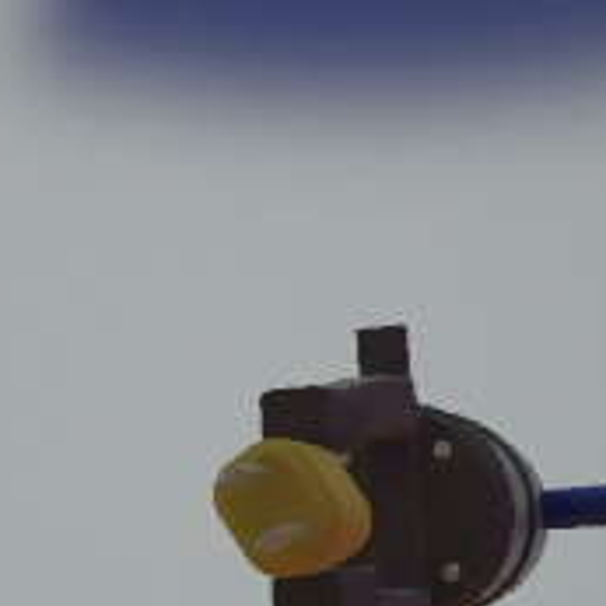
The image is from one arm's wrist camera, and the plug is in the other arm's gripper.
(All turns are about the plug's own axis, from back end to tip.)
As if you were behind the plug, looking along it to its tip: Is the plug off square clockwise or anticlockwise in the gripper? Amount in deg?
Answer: 31° clockwise
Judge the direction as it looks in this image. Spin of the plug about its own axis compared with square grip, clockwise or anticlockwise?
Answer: anticlockwise
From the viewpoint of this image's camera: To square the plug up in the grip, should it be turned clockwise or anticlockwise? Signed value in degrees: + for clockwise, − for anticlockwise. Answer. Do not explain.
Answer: +31
